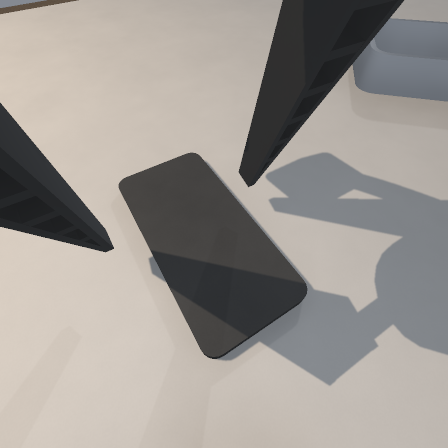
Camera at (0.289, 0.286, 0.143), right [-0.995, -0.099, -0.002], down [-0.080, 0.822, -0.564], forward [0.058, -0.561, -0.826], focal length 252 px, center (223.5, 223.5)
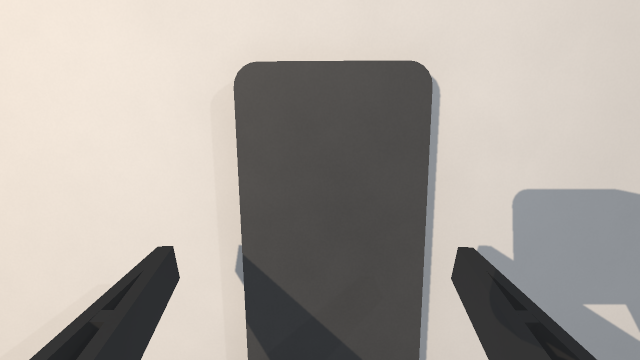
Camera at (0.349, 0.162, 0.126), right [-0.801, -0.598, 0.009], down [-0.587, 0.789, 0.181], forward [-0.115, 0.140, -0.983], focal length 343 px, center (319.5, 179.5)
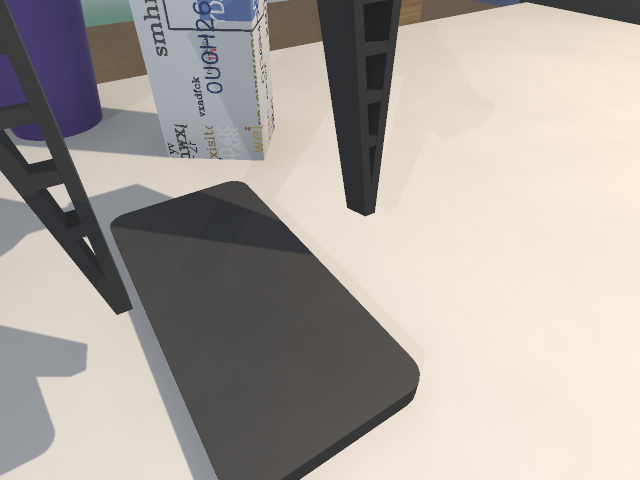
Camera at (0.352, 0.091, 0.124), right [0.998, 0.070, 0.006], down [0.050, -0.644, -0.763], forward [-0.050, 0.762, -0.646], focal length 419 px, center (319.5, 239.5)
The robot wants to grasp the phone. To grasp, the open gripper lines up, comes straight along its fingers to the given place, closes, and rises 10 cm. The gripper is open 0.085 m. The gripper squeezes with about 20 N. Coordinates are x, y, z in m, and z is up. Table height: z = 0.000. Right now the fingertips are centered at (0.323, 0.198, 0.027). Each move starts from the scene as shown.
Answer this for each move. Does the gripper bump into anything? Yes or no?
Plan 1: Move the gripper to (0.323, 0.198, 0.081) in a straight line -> No
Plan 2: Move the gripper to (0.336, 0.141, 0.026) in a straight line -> No
